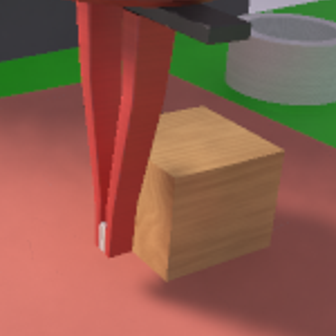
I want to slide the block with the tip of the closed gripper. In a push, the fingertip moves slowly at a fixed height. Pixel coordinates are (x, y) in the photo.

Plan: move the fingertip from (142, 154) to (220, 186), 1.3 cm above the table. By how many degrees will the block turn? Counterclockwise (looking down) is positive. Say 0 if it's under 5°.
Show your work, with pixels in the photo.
In the photo, it goes mostly right.
The center of mass is at (186, 186). Projected to the push's height, it's at (183, 211).
The push's line passes above the center of mass.
Pushing right, above the center of mass, turns it clockwise.
Answer: -33
